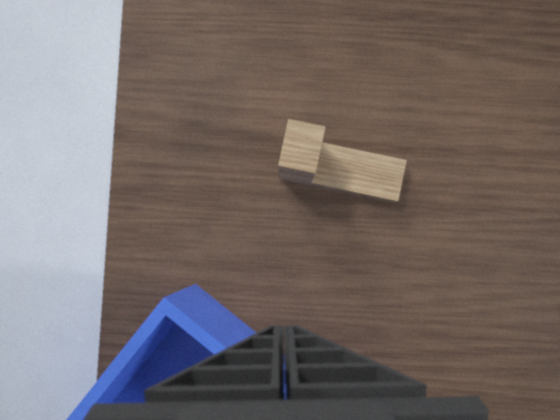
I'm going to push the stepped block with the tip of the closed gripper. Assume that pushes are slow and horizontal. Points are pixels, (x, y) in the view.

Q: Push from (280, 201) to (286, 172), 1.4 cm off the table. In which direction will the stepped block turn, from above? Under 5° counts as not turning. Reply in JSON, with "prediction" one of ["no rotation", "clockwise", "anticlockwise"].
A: {"prediction": "clockwise"}
